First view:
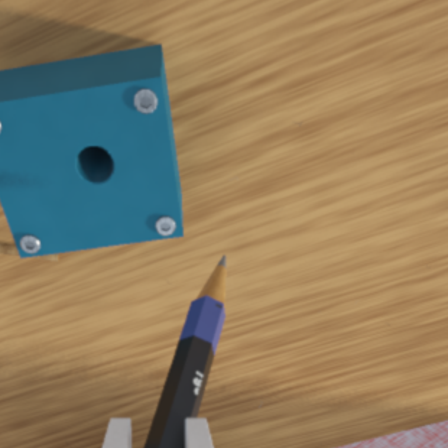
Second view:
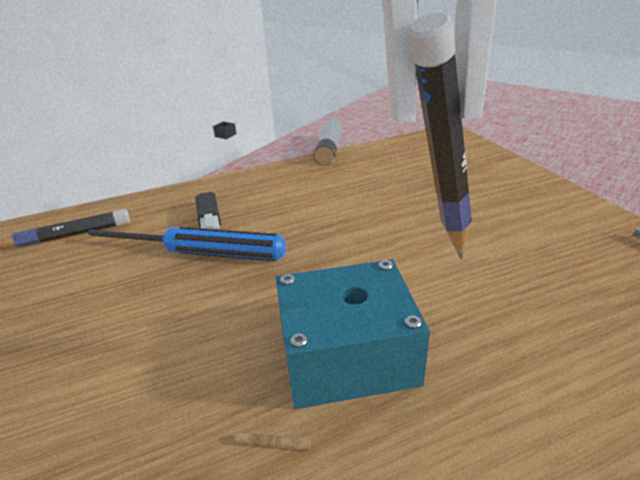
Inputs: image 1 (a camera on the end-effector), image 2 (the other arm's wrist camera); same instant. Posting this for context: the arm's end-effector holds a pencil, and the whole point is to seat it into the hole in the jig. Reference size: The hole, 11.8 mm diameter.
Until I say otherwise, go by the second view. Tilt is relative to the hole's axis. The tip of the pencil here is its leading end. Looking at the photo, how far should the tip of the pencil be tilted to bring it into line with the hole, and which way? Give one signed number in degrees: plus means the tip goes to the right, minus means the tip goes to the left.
-12°

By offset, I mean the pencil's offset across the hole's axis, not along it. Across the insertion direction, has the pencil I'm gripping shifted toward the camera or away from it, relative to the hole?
It has shifted toward the camera.

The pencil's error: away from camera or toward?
Toward the camera.

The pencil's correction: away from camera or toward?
Away from the camera.

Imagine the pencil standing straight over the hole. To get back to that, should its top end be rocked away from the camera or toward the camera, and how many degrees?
Away from the camera, 16 degrees.

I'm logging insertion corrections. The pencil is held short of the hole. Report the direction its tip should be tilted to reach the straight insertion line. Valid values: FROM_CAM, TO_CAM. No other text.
TO_CAM

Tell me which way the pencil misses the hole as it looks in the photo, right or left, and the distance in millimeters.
Right, 42.5 millimeters

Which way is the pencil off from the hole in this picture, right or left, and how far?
Right, 42.5 mm
